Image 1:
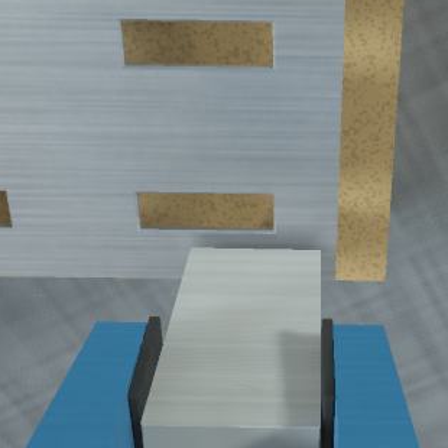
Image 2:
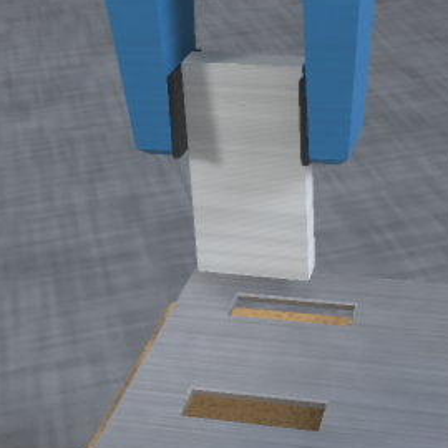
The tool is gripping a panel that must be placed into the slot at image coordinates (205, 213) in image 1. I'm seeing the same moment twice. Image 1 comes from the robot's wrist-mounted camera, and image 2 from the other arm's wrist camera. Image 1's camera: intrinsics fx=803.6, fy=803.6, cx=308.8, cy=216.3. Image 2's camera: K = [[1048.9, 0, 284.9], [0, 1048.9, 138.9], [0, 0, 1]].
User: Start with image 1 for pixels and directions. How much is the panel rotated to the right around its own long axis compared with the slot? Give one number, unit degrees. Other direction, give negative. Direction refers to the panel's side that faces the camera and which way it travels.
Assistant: 0
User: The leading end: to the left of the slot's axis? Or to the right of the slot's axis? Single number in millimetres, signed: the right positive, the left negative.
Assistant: 10.7
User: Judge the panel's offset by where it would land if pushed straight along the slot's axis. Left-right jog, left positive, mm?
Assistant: 10.7 mm
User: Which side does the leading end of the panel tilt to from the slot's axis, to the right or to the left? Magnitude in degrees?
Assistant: 1 deg right
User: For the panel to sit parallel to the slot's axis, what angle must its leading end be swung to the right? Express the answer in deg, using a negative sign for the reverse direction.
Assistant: -1
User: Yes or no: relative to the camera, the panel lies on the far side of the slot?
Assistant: Yes
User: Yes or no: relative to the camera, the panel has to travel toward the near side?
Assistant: Yes
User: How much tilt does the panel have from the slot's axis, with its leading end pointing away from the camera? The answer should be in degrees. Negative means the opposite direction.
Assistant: 0
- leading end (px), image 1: x=256, y=263
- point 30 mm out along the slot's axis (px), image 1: x=183, y=304
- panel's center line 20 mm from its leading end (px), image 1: x=247, y=326
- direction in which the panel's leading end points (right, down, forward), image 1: [0.01, -0.46, 0.89]
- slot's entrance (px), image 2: x=291, y=309
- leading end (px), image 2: x=256, y=268
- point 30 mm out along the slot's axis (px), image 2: x=284, y=176
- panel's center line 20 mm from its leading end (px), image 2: x=251, y=183
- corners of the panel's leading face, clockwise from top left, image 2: x=206, y=256, x=314, y=265, x=308, y=281, x=198, y=271
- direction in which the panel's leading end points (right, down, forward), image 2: [0.04, 0.91, 0.42]
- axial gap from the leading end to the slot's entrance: 3.5 mm
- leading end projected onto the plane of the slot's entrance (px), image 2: x=257, y=282
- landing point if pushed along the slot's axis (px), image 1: x=257, y=253
